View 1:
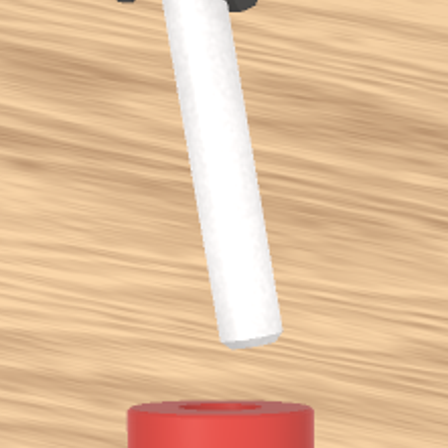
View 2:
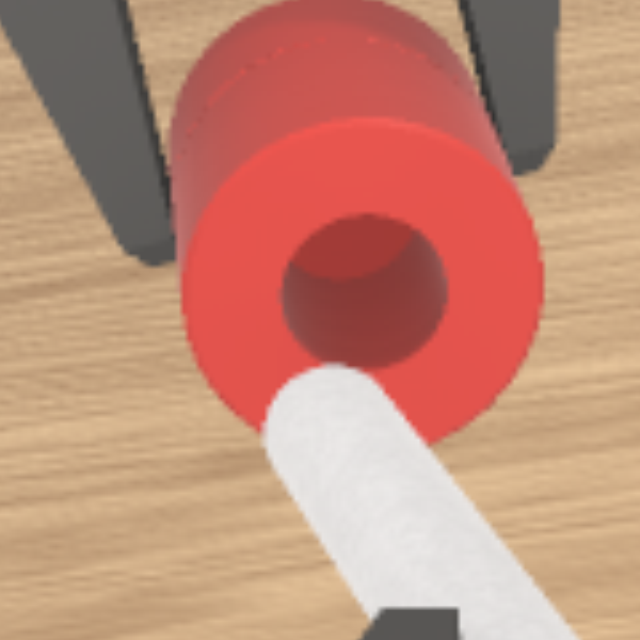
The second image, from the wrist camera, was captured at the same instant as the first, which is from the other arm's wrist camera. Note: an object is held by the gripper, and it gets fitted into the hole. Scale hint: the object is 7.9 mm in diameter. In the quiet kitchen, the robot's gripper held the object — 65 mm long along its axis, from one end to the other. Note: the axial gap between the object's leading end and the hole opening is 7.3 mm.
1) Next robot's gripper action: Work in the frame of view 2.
Tilt the object's back end 9° left and 2° farther from the camera, pivoting on its tip. Move the object 4 mm right and 5 mm closer to the camera. Then guide it straight in.

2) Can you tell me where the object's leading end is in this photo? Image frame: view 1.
x=253, y=345

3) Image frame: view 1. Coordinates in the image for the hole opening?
x=220, y=406

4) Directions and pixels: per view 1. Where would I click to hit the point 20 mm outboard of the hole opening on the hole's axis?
x=218, y=242

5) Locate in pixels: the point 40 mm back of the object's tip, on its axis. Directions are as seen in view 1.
x=199, y=29

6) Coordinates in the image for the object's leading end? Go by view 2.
x=324, y=423

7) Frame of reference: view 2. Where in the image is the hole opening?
x=364, y=293

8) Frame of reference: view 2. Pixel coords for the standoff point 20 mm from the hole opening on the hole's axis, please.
x=396, y=420

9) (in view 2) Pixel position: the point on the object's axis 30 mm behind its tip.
x=455, y=608

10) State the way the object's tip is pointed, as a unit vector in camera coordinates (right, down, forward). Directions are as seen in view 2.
[-0.28, -0.19, 0.94]

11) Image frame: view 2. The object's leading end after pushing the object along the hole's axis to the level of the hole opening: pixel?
x=315, y=377

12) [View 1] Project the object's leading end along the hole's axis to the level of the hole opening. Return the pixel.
x=253, y=403

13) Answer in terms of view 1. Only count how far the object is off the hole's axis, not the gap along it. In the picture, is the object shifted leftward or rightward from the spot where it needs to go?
It's shifted rightward.

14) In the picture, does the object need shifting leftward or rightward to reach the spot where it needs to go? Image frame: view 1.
It needs shifting leftward.

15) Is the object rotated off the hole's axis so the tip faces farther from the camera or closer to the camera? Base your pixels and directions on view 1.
farther

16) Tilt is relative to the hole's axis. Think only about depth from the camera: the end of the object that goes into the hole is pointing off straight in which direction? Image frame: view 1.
Away from the camera
